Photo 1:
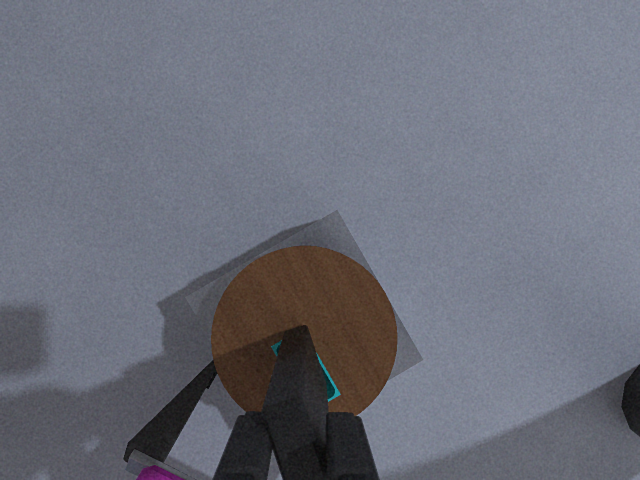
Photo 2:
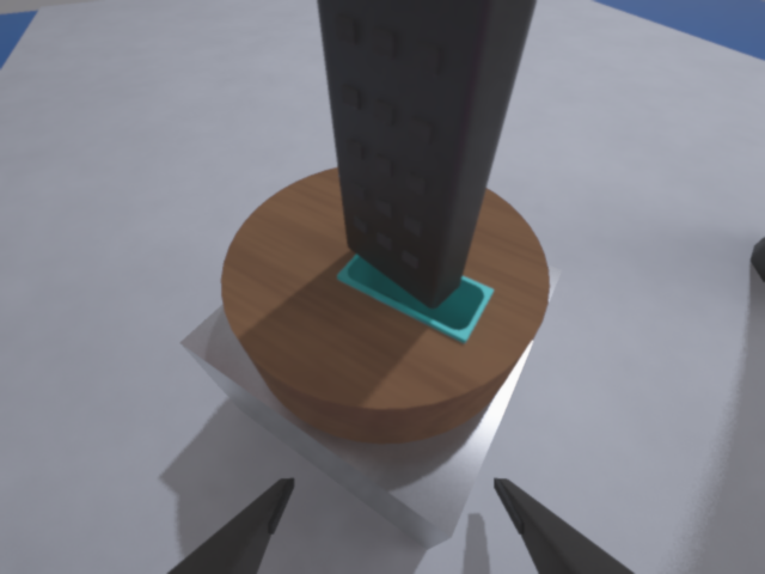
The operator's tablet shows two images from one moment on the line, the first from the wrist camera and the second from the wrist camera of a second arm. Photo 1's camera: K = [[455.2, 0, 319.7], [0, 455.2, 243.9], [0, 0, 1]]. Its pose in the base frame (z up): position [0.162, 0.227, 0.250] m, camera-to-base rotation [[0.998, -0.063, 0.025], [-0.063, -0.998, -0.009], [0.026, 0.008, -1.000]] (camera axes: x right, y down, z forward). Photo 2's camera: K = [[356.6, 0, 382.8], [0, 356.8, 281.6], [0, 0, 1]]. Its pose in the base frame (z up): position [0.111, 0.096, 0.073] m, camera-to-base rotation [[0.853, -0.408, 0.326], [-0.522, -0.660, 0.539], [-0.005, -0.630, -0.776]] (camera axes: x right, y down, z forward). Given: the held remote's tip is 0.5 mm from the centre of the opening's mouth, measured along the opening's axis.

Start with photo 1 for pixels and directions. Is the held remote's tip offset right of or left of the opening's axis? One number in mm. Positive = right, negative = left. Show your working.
Leading end at (305, 358), opening at (305, 370)
Gap along the axis ≈ 0.5 mm
Pushed straight in, it lands at (305, 358)
Its miss has a component of 1.0 px left
Scale that way ≈ 1.72 px/mm
Offset = 1.0 / 1.72 = 0.6 mm
Final answer: -0.6
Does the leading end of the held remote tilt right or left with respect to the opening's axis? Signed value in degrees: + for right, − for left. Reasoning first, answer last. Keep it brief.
Leading end at (305, 358)
50 mm back along its center line: (303, 387)
If it were straight, that would be at (304, 385)
The difference has a component of 1.1 px left
At about 2.12 px/mm, that's 1.1 / 2.12 = 0.5 mm
Its back end leans asin(0.5 / 50) = 1° that way, so its leading end points right
Final answer: 1
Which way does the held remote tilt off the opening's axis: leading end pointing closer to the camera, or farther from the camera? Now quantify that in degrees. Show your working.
If it were straight, the held remote would be seen about 14° from end-on
It's seen about 16° from end-on
Its back end leans 16 - 14 = 2° farther from the camera, so its leading end points closer to the camera
Final answer: closer, 2°
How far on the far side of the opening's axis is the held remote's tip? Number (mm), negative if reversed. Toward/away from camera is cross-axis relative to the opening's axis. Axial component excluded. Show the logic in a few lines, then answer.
Photo 1: leading end at (305, 358), opening at (305, 370)
Photo 2: leading end at (401, 266), opening at (413, 282)
Let g be the gap along the axis, d the offset away from photo 1's camera, and s the offset to the right in photo 1
s ≈ -0.6 mm
In photo 1 it looks -7.0 mm out along the axis: 0.27 g + 0.96 d = -7.0
In photo 2 it looks 4.8 mm out along the axis: 0.63 g - 0.64 d + 0.43 s = 4.8
Solving: g = 0.5 mm, d = -7.4 mm
Final answer: -7.4
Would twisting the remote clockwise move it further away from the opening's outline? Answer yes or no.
Yes
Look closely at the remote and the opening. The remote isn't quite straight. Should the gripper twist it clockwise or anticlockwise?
anticlockwise
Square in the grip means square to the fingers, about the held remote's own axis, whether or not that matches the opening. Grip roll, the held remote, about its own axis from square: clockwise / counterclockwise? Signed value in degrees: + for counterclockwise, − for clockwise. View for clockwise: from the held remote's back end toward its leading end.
19
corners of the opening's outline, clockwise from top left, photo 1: (273, 347), (301, 331), (337, 393), (310, 410)
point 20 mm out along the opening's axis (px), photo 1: (305, 381)
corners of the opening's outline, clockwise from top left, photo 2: (373, 239), (488, 290), (463, 335), (342, 274)
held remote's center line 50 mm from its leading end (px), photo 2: (408, 114)
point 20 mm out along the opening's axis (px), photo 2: (418, 235)
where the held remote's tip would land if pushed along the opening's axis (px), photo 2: (401, 267)
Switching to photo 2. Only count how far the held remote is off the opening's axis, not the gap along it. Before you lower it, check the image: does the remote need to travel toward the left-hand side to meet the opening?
No
